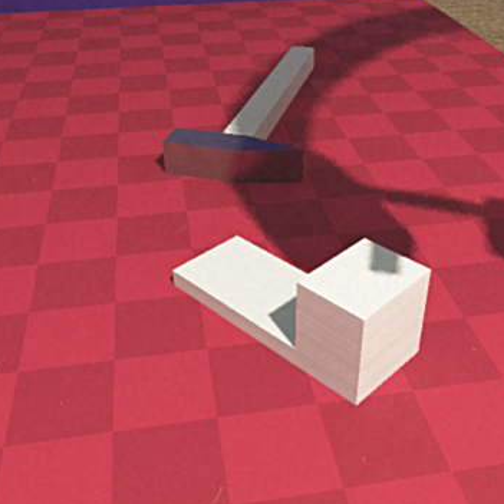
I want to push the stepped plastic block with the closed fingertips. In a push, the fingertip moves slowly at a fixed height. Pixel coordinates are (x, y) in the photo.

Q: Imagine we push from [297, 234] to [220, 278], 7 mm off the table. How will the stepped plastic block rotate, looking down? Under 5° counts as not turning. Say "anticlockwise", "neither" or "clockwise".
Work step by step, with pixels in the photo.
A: In the photo, it goes mostly left.
The center of mass is at [325, 309]. Projected to the push's height, it's at [324, 328].
The push's line passes above the center of mass.
Pushing left, above the center of mass, turns it counterclockwise.
Answer: anticlockwise
